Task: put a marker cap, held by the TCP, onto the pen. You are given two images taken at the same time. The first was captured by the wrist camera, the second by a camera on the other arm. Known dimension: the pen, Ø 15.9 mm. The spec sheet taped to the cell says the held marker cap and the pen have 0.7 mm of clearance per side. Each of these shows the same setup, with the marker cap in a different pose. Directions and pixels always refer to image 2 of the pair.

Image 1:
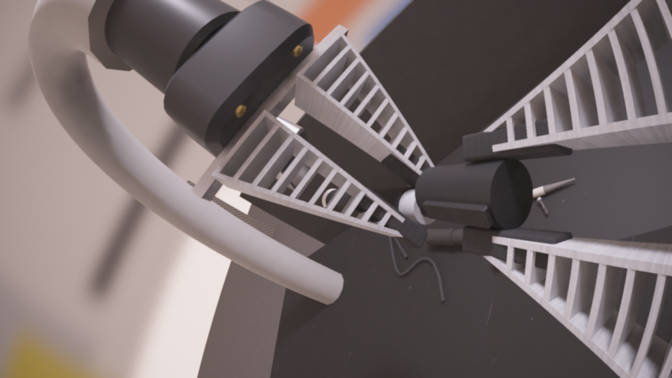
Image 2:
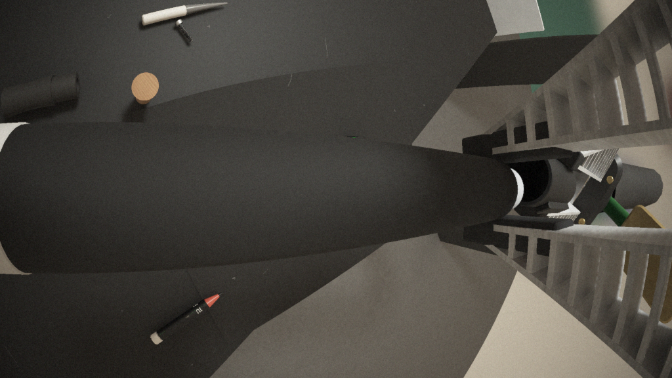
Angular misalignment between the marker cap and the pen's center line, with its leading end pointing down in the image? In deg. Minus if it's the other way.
-4
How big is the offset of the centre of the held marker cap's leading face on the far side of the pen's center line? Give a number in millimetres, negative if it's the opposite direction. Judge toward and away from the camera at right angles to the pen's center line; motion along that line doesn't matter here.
-5.3
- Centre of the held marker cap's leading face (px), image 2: (525, 176)
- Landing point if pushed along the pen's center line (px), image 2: (525, 176)
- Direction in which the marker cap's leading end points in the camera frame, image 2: [-0.86, -0.06, -0.50]

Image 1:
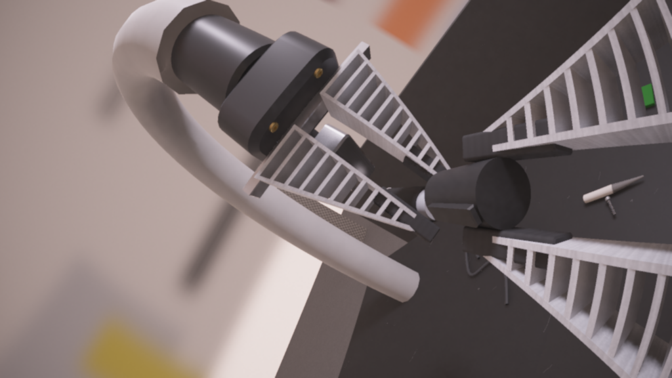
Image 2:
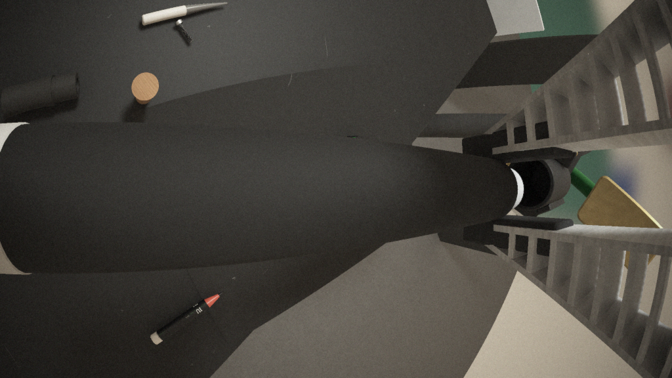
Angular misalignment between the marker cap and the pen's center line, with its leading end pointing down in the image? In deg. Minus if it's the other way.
2
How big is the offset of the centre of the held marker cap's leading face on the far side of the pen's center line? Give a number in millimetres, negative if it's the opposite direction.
-4.4
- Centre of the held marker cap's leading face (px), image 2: (528, 182)
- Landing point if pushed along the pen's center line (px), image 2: (522, 182)
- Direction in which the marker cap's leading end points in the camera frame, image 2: [-0.83, 0.04, -0.56]
